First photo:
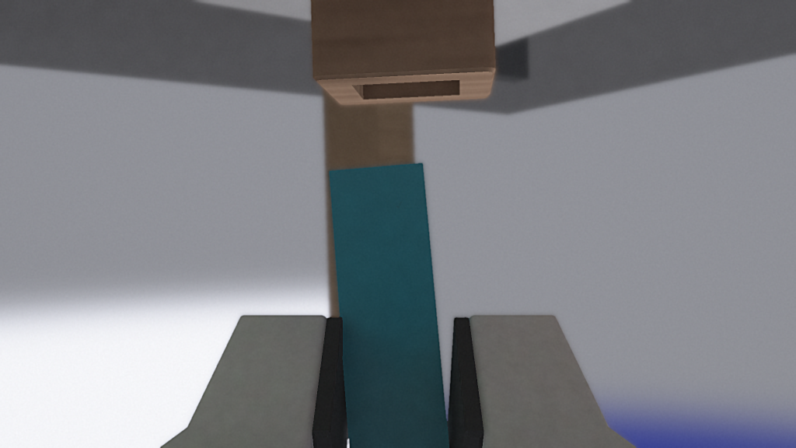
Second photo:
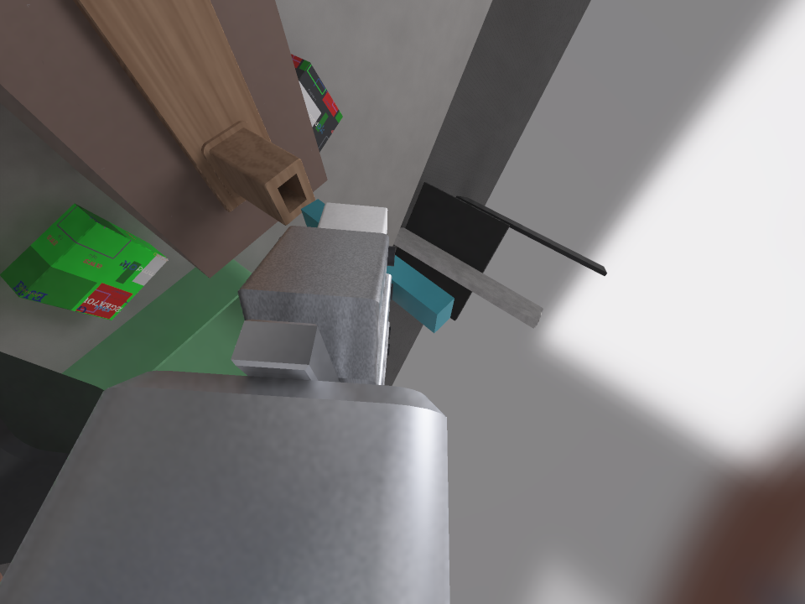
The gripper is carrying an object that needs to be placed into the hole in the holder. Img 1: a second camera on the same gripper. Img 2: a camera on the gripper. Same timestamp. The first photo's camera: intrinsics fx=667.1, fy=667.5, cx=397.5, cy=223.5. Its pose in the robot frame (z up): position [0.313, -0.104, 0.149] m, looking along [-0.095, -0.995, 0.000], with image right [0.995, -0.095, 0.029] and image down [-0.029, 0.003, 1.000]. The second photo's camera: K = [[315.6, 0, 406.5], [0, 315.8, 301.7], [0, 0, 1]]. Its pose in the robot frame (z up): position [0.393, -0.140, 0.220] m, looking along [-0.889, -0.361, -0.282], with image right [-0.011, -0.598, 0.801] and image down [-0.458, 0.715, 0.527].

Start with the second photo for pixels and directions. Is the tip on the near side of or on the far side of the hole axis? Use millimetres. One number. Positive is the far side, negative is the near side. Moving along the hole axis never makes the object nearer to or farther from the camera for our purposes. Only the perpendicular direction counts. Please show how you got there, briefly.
The second photo: tip at (313, 215), hole at (293, 194)
The first photo: tip at (377, 172), hole at (408, 90)
Let g be the gap along the axis, d the offset away from the second photo's camera, and s the offset downward in the second photo
s ≈ 2.8 mm
In the second photo it looks 9.4 mm out along the axis: 0.74 g + 0.67 d - 0.01 s = 9.4
In the first photo it looks -4.1 mm across the axis (right is positive): -0.85 d - 0.52 s = -4.1
Solving: g = 9.9 mm, d = 3.1 mm
=> 3.1

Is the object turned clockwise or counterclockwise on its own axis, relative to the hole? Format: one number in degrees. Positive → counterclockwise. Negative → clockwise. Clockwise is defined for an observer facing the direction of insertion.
-5

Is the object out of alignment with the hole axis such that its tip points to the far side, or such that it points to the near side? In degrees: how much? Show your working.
If it were straight, the object would be seen about 52° from end-on
It's seen about 46° from end-on
Its tail end leans 52 - 46 = 6° to the near side, so its tip points to the far side
=> 6° to the far side

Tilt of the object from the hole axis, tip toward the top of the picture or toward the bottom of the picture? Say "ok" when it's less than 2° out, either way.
Up

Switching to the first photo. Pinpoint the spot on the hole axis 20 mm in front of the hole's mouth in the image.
(413, 253)

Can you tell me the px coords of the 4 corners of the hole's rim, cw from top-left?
(351, 85), (459, 79), (459, 95), (363, 99)

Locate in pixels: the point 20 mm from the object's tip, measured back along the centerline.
(391, 339)

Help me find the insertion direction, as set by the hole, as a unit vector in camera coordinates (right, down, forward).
[-0.03, -1.00, 0.00]

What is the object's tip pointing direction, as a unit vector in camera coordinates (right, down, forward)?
[-0.09, -0.99, 0.12]

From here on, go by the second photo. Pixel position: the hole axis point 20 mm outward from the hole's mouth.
(332, 218)

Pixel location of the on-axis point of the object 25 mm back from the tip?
(357, 250)

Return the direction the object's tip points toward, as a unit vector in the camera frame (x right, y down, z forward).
[-0.72, -0.57, 0.38]

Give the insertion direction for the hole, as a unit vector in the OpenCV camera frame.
[-0.80, -0.53, 0.28]

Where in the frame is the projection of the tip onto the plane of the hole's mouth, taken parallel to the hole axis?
(294, 204)

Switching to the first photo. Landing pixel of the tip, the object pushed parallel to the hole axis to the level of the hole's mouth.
(374, 90)
